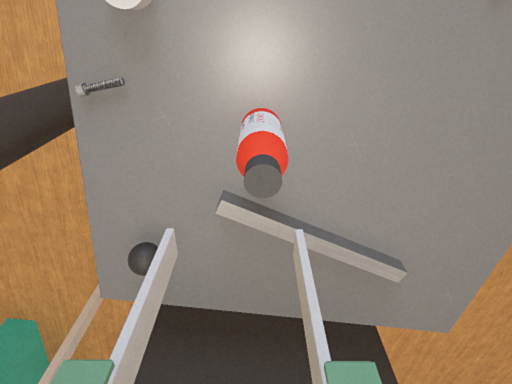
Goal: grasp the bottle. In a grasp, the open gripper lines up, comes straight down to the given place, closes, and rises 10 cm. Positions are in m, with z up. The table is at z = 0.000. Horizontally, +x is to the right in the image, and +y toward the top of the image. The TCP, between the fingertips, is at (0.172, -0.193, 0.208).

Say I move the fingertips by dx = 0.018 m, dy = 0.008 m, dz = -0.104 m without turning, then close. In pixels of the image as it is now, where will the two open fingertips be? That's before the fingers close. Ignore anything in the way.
(230, 145) and (303, 145)

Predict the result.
A finger catches its edge, and pushes it aside.

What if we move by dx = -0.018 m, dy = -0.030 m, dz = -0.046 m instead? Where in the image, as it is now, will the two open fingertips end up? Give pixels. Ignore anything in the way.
(171, 231) and (256, 232)

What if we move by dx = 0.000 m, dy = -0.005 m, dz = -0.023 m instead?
(187, 220) and (288, 221)

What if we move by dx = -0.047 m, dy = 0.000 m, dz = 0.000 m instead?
(77, 240) and (194, 241)

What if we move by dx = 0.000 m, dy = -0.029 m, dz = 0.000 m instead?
(183, 285) and (290, 285)
